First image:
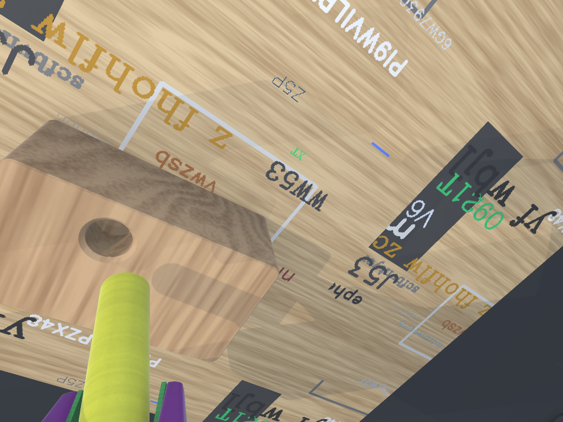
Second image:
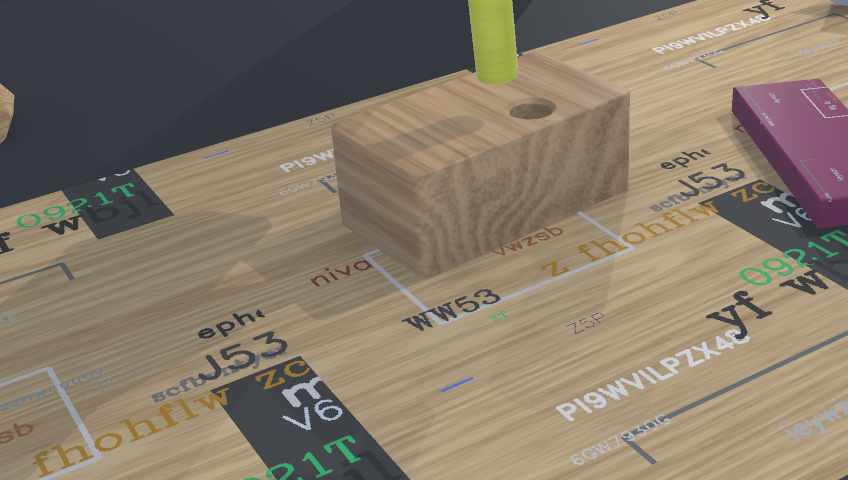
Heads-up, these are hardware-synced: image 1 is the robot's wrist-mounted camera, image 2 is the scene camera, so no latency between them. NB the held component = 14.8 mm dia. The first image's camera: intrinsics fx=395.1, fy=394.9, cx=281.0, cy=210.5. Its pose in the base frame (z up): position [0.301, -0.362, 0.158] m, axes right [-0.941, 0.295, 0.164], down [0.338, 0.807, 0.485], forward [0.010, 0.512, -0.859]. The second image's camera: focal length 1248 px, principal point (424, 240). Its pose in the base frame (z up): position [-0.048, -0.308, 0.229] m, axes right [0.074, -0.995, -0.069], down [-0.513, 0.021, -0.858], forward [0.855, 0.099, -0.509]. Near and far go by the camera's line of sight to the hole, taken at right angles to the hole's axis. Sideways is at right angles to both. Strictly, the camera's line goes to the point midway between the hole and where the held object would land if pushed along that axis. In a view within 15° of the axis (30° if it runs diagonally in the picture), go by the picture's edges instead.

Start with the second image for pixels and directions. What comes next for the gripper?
Swing the held component's back end 3° to the right and 6° away from the viewer, pivoting on its tip. Shift the held component 11 mm to the right and 3 mm away from the viewer. Then slide it straight in.
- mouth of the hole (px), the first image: (108, 241)
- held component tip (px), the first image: (125, 291)
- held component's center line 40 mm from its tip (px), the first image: (116, 403)
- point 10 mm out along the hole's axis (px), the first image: (101, 258)
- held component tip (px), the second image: (497, 74)
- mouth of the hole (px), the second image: (530, 108)
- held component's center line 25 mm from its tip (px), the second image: (491, 9)
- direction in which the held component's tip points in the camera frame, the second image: [0.12, 0.80, 0.59]
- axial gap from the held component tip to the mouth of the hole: 15 mm
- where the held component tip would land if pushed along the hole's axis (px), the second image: (499, 112)
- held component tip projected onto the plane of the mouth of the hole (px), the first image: (133, 262)
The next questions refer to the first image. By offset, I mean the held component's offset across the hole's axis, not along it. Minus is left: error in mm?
10 mm
